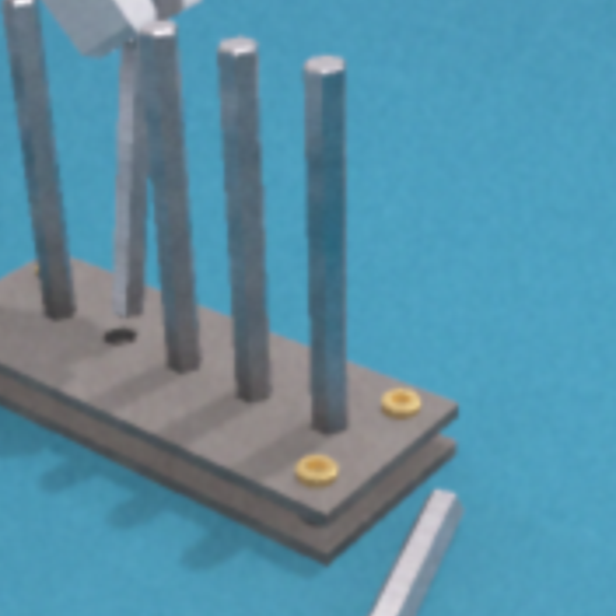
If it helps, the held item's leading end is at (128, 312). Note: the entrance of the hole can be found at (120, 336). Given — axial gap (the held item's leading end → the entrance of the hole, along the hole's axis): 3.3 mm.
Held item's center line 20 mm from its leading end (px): (132, 184)
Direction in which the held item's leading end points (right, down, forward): [-0.02, 0.90, 0.44]
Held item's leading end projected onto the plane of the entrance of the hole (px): (129, 330)
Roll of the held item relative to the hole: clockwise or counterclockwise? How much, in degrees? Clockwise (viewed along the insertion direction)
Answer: Hard to tell from this view: probably between 28° clockwise and 17° counterclockwise. I'd look again from closer, or from another side.
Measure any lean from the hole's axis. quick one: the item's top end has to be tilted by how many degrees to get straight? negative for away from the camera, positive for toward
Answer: +6°
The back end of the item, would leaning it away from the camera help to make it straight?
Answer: No
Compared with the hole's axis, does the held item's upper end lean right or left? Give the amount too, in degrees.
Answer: 7° right
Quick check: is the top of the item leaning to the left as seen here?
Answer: No.
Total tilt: 10°
